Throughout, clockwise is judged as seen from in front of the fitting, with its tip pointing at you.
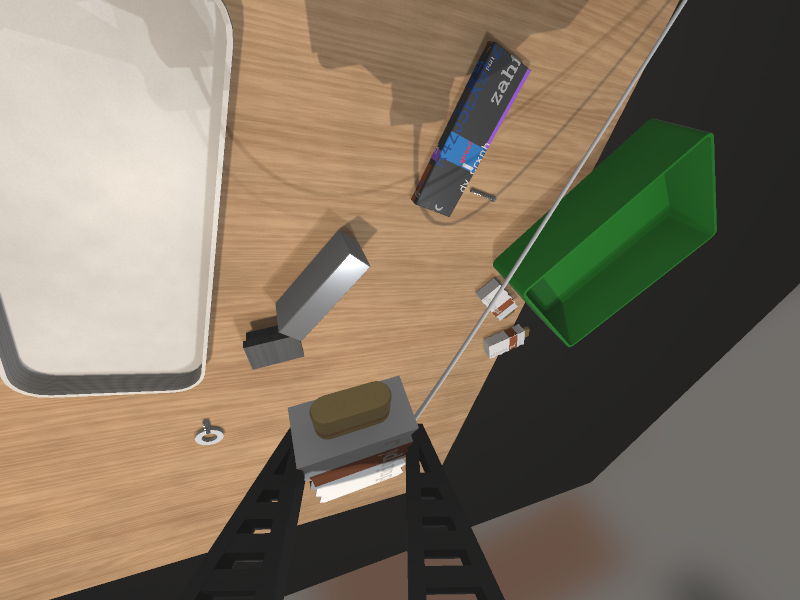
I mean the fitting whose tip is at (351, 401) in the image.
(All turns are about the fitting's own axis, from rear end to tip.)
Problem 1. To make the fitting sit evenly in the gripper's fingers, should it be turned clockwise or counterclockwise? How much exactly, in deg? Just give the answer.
Clockwise, 19 degrees
